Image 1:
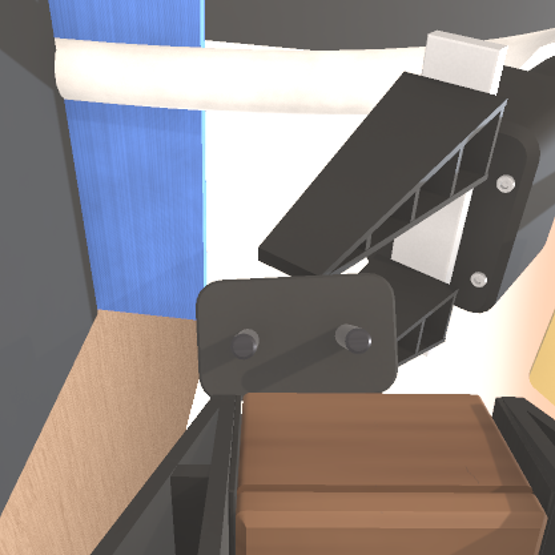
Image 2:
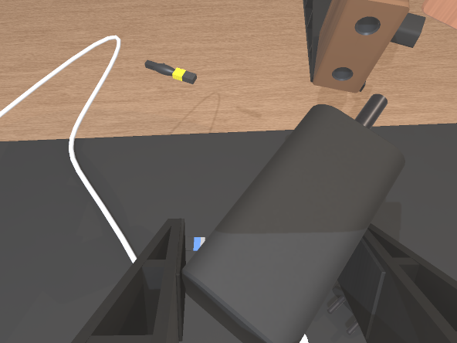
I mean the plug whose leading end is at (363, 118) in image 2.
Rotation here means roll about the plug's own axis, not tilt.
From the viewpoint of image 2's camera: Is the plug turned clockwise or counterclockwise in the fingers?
clockwise
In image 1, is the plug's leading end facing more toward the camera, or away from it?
toward
